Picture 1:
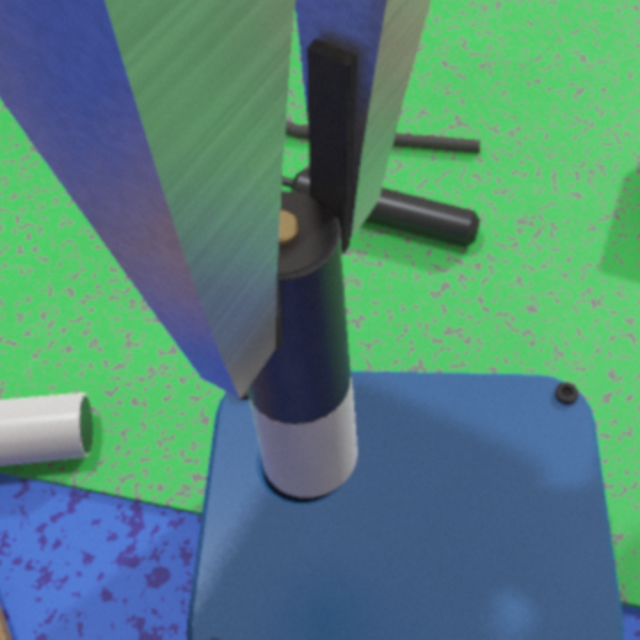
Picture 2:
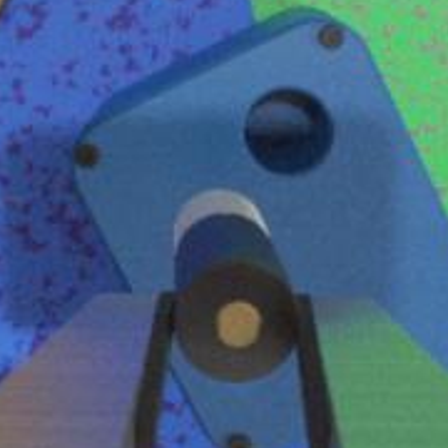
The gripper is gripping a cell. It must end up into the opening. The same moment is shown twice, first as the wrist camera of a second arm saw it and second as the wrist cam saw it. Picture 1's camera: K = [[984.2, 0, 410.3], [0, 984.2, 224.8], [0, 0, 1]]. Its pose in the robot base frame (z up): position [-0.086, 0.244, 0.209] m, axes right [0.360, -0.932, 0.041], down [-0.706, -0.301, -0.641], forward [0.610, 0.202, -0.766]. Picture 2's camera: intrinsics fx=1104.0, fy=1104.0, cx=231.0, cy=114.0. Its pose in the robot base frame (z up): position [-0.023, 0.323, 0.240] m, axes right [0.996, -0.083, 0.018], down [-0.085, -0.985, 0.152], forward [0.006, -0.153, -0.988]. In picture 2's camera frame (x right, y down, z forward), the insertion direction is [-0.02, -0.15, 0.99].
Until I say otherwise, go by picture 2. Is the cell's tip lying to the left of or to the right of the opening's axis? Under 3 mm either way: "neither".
left
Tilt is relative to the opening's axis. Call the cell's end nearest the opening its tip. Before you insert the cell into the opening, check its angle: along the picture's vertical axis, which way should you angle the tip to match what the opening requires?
Up
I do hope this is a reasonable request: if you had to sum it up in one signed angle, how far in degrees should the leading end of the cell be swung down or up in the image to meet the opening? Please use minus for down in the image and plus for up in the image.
+4°
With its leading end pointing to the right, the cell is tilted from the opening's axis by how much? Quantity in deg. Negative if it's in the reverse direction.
-2
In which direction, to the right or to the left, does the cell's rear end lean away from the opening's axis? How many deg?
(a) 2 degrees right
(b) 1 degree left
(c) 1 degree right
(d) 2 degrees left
a
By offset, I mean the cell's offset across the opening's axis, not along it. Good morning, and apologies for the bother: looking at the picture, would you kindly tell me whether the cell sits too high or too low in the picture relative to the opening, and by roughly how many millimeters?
Too low, by 10.3 mm
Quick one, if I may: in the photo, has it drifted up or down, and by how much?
Down, 10.3 mm
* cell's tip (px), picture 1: [310, 455]
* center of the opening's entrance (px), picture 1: [303, 460]
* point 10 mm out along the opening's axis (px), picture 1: [301, 435]
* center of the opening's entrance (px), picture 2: [287, 132]
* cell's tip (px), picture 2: [219, 234]
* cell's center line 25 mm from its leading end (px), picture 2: [226, 270]
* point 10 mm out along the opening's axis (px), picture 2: [290, 141]
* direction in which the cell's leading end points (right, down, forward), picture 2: [-0.05, -0.09, 0.99]
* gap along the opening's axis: 34.4 mm
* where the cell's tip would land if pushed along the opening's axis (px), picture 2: [217, 186]
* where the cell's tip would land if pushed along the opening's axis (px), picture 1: [317, 544]
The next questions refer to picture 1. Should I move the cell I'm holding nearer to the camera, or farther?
I should move it farther.
